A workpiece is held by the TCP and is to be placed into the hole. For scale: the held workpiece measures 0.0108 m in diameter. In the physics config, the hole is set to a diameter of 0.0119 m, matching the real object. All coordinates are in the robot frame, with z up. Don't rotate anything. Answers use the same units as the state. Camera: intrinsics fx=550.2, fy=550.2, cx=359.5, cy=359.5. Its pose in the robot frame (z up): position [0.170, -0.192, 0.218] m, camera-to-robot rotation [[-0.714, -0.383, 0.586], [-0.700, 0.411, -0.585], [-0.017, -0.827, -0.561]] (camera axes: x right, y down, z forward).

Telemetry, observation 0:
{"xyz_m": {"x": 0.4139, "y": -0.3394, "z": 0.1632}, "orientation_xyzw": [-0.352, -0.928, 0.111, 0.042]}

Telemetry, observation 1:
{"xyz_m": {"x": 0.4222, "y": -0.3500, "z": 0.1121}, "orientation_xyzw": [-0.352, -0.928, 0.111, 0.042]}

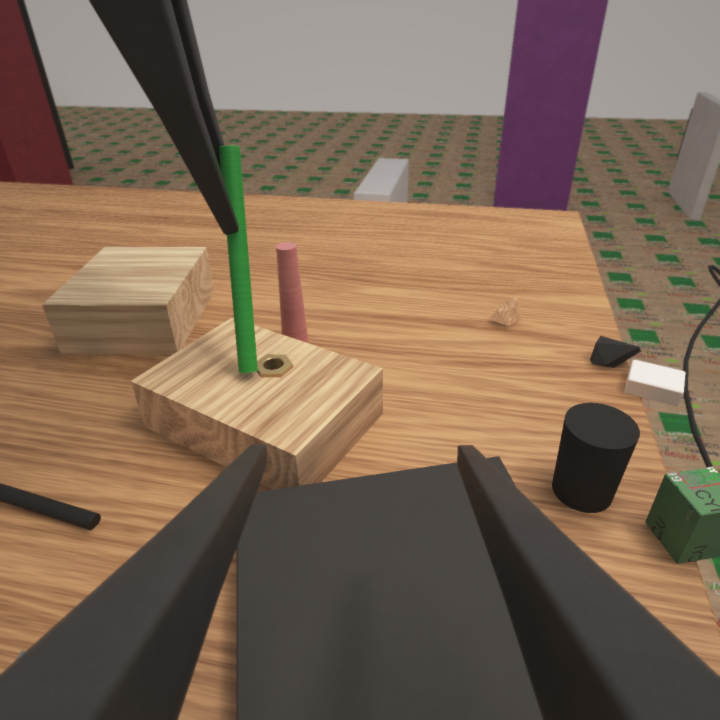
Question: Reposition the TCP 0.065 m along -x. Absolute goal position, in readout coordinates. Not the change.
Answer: {"x": 0.3572, "y": -0.3500, "z": 0.1121}
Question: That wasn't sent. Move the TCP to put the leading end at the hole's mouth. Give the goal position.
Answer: {"x": 0.4204, "y": -0.3661, "z": 0.1099}
